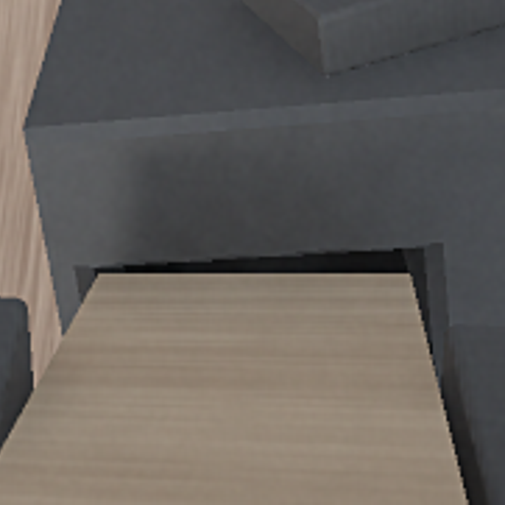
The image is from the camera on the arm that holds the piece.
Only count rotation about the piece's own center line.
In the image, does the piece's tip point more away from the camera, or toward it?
Away
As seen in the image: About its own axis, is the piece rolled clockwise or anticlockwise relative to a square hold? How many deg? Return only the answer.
4.6 degrees anticlockwise
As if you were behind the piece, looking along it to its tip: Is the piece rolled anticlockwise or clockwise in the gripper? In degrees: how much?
4.6 degrees anticlockwise
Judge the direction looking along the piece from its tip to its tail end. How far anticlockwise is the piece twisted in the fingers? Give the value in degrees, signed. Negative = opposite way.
-4.6
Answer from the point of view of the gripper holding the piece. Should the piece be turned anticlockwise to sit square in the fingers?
No
